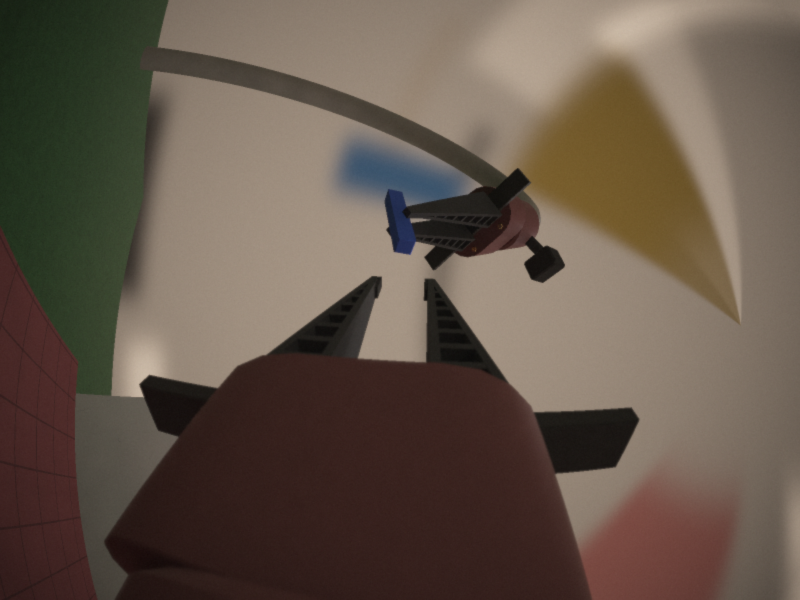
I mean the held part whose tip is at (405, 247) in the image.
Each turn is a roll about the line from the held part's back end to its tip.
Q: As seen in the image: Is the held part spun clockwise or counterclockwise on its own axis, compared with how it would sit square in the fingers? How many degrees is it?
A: 19° counterclockwise
